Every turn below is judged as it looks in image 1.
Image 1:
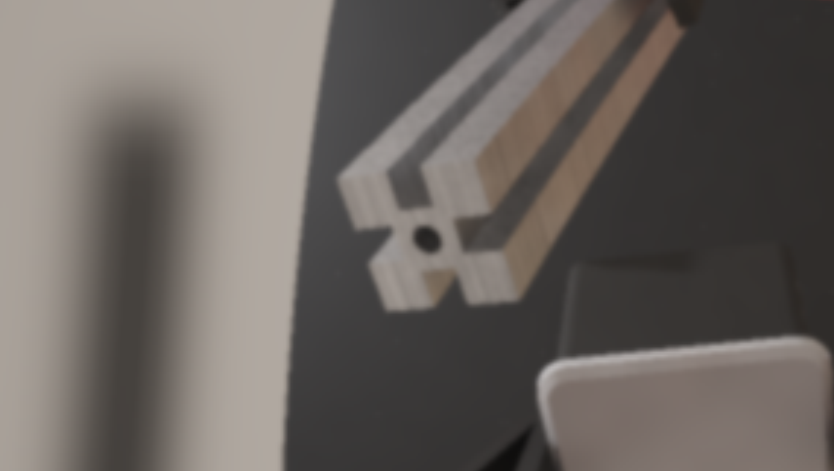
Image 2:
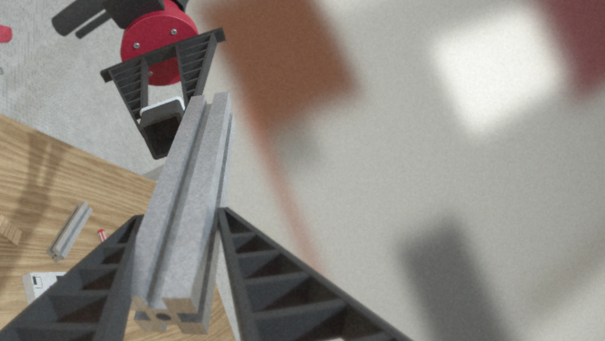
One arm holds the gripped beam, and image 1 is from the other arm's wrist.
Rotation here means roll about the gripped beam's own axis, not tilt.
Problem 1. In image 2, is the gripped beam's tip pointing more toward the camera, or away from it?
away

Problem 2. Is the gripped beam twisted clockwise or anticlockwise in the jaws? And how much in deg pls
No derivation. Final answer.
9° clockwise
